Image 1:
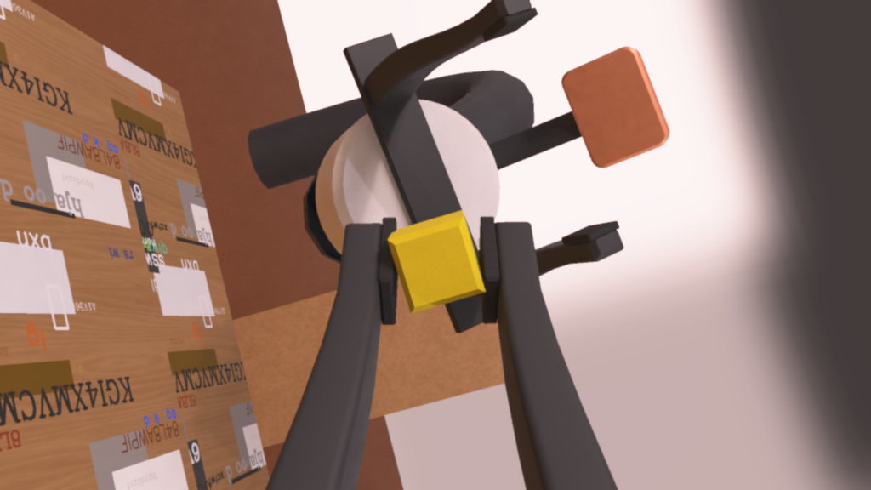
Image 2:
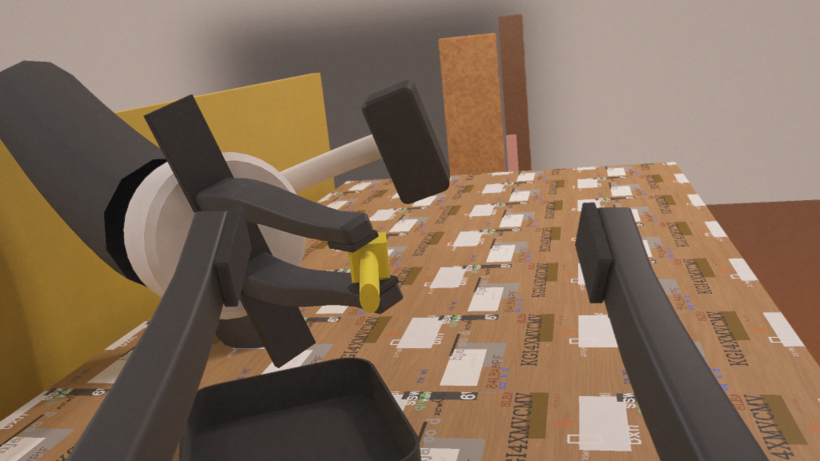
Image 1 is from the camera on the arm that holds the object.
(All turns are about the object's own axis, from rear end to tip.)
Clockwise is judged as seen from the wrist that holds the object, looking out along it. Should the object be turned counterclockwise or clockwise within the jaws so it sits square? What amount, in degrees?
16 deg clockwise

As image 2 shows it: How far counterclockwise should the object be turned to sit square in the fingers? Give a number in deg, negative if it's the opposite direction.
+16

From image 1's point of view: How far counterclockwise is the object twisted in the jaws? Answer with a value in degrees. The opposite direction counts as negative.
+16

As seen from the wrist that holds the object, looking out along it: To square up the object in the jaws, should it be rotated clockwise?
Yes

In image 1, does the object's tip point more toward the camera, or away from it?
Away
